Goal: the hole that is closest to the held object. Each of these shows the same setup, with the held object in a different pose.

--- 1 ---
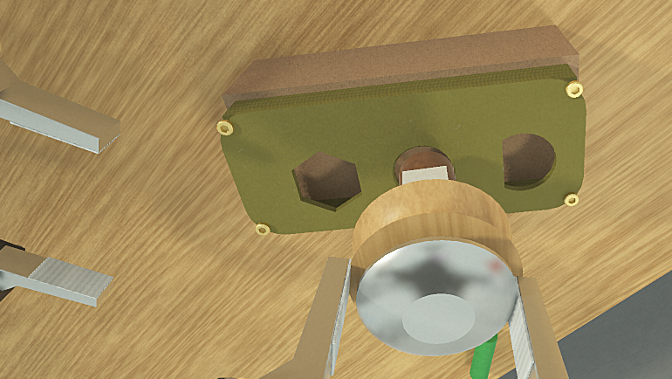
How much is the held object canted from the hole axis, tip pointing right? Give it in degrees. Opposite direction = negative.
-3
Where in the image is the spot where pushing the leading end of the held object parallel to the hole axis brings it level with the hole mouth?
[427, 161]

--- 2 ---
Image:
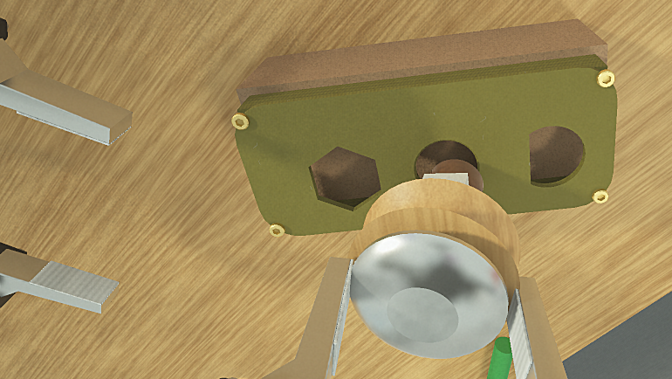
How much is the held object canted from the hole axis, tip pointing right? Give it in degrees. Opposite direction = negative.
10
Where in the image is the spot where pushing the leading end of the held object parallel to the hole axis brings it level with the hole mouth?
[455, 177]

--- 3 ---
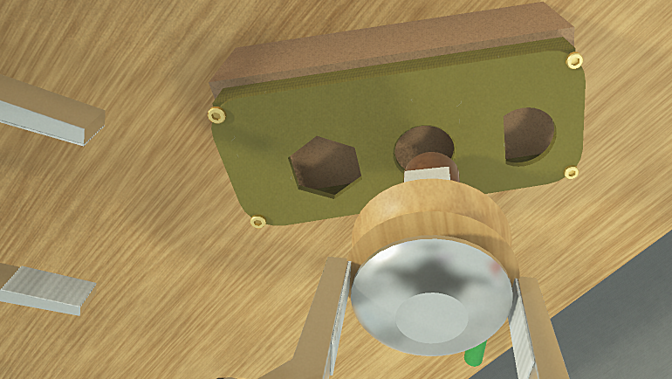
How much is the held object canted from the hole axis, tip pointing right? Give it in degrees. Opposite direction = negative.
5
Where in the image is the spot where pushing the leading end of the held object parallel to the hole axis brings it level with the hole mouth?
[429, 160]

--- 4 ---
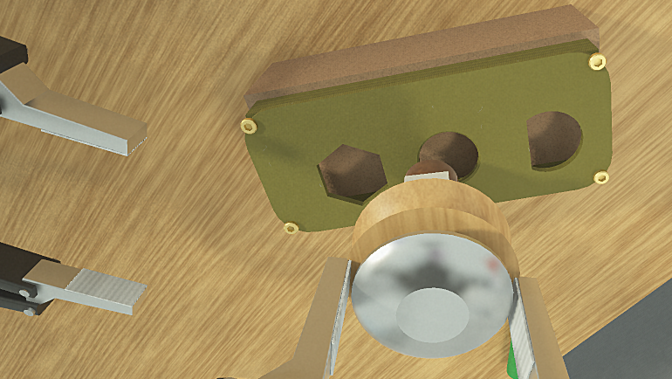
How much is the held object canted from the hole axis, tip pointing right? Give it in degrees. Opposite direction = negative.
0
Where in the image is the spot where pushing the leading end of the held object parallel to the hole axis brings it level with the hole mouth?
[431, 169]

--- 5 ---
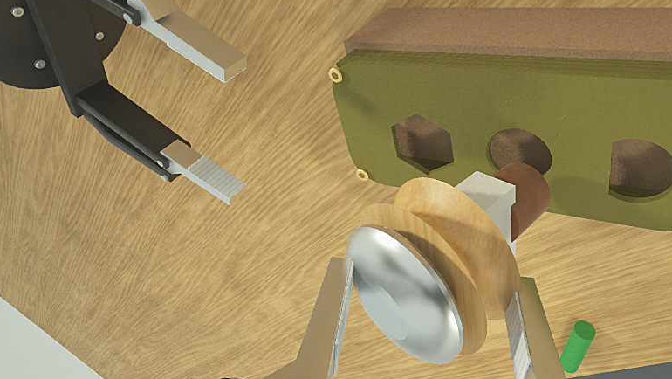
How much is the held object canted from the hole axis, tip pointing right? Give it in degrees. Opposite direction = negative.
19
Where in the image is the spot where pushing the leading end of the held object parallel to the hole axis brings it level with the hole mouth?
[533, 167]

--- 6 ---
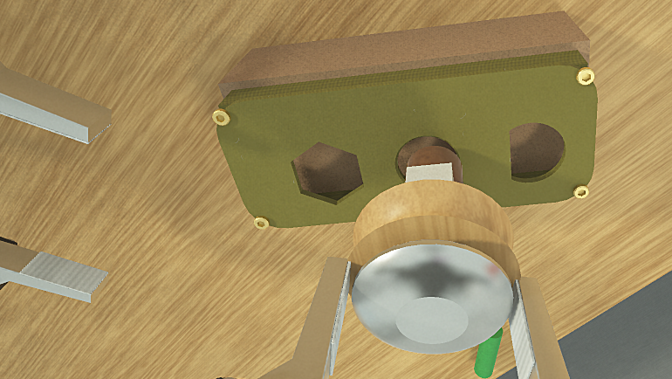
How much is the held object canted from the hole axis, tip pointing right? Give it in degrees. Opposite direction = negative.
1
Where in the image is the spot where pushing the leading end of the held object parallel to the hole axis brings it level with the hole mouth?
[434, 161]

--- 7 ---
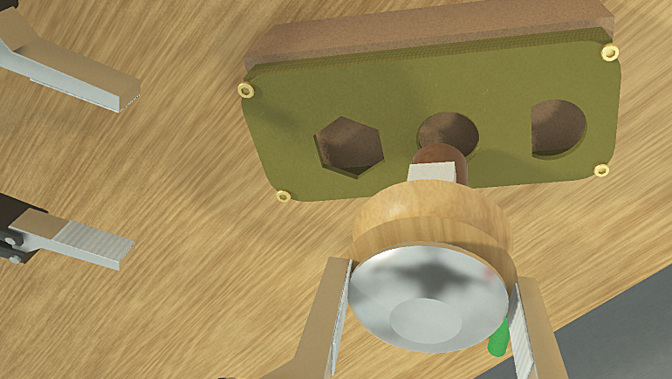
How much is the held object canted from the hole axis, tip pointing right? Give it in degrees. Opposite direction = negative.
2
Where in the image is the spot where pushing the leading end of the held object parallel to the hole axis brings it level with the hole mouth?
[439, 149]
